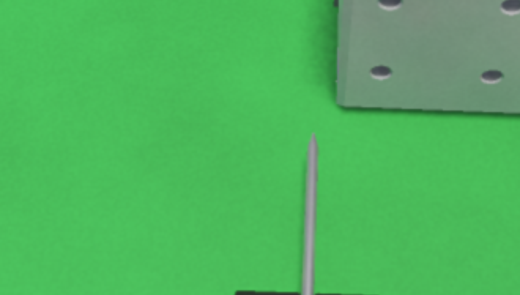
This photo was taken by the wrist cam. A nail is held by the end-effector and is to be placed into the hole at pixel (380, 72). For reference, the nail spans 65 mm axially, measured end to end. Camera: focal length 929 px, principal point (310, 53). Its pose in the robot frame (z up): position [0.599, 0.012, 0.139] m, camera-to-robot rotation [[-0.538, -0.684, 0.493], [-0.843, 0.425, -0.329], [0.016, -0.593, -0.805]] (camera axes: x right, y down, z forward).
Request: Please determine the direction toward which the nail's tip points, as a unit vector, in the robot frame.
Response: [0.83, -0.56, -0.01]

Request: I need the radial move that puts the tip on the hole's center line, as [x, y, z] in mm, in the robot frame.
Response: [-6.1, -8.9, 6.8]

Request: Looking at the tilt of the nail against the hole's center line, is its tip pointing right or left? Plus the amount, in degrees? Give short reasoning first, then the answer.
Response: Tip at (313, 132)
20 mm back along its center line: (309, 243)
If it were straight, that would be at (309, 243)
The difference has a component of 0.6 px right
At about 6.49 px/mm, that's 0.6 / 6.49 = 0.1 mm
Its back end leans asin(0.1 / 20) = 0° that way
=> 0°

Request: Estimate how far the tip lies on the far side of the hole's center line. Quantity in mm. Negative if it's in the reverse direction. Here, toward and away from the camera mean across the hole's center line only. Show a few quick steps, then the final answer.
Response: Tip at (313, 132), hole at (380, 72)
Gap along the axis ≈ 7.9 mm
Pushed straight in, it lands at (315, 93)
Its miss has a component of 21.7 px away from the camera
Scale that way ≈ 3.37 px/mm
Offset = 21.7 / 3.37 = 6.4 mm
=> 6.4
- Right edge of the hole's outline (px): (390, 72)
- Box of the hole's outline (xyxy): [370, 66, 390, 78]
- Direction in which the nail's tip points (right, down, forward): [0.03, -0.80, 0.60]
